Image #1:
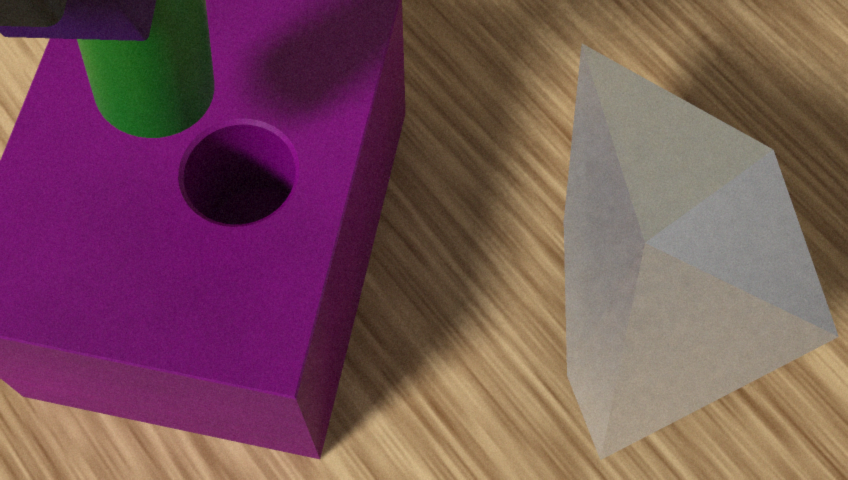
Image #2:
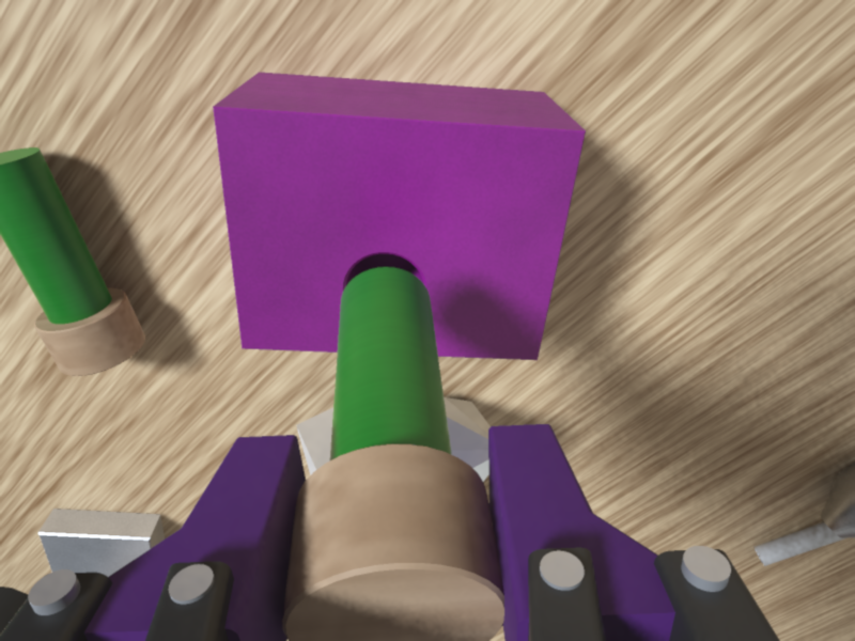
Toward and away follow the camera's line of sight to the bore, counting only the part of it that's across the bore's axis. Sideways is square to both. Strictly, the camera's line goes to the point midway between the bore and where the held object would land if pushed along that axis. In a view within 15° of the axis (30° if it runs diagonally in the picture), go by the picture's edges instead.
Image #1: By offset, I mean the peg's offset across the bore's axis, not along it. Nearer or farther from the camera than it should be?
farther
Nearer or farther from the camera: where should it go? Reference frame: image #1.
nearer
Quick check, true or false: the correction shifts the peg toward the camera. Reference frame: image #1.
True
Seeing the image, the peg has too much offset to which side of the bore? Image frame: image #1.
The left
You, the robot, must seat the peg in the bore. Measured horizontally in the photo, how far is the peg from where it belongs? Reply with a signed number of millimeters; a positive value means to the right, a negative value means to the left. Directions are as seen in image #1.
-8.7 mm
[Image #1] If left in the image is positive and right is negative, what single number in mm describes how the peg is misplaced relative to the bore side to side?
+8.7 mm
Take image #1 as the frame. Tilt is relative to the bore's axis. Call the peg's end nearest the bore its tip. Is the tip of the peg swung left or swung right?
It's swung left.
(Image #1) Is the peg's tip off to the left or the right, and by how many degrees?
The left, 6°
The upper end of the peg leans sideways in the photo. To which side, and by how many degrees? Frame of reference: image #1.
Right, 6°
